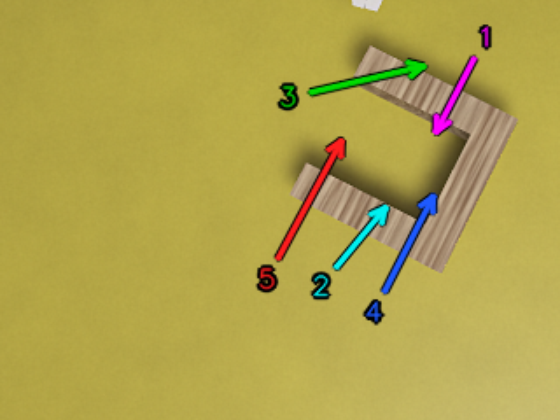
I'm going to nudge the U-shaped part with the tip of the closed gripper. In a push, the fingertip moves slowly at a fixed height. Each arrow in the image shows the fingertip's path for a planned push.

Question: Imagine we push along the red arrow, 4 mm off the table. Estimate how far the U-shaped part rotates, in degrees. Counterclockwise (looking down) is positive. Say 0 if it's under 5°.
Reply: -40
